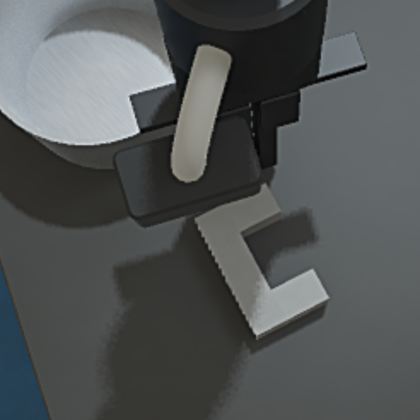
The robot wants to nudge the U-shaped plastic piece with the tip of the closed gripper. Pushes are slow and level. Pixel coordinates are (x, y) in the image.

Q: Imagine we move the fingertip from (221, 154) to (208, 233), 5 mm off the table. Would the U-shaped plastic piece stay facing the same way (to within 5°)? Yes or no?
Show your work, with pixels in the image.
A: In the image, it goes mostly down.
The center of mass is at (255, 264).
The push's line passes left of the center of mass.
Pushing down, left of the center of mass, turns it counterclockwise.
Answer: No
